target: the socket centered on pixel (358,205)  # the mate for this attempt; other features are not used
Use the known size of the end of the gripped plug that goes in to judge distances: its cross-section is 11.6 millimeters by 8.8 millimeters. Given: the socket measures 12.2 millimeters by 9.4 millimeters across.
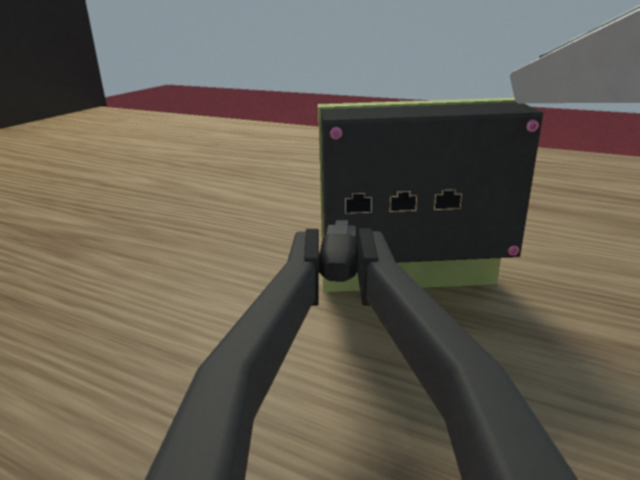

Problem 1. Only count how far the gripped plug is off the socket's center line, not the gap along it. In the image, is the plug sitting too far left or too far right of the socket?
Left
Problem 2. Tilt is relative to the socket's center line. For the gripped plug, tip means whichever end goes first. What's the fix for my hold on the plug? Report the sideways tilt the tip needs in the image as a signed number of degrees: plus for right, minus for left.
-8°
